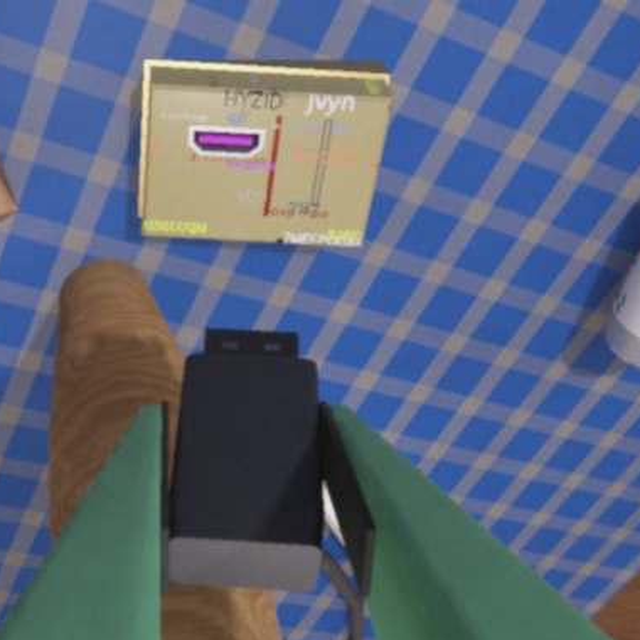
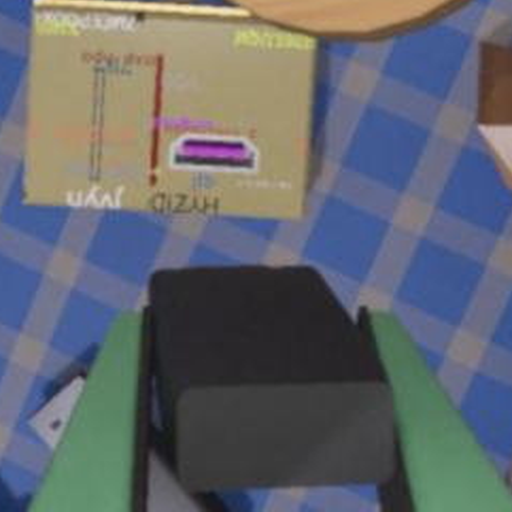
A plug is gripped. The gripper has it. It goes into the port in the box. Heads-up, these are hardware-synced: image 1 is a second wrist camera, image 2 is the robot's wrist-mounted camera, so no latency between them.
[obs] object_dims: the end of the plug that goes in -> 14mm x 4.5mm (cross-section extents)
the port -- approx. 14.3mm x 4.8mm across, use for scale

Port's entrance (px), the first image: (226, 142)
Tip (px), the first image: (250, 340)
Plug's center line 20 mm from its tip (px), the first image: (248, 429)
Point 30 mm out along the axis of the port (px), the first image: (233, 210)
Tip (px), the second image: (224, 283)
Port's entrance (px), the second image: (214, 153)
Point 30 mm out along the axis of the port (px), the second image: (218, 190)
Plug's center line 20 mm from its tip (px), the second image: (247, 339)
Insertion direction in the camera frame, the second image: [0.00, -0.07, 1.00]
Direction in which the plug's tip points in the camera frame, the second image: [-0.08, -0.05, 1.00]
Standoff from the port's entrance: 73.1 mm
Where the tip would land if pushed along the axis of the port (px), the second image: (212, 160)
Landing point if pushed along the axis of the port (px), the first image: (227, 136)

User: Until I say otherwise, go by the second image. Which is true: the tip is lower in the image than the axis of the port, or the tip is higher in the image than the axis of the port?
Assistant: Lower

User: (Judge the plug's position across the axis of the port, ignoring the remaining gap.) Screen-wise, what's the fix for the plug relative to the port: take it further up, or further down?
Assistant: Take it further up on the screen.

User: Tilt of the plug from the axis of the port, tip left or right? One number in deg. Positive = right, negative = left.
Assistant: -5

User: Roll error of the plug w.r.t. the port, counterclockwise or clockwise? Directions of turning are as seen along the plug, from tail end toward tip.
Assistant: Counterclockwise

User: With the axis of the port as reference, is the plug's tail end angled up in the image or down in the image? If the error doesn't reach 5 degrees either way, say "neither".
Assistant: neither
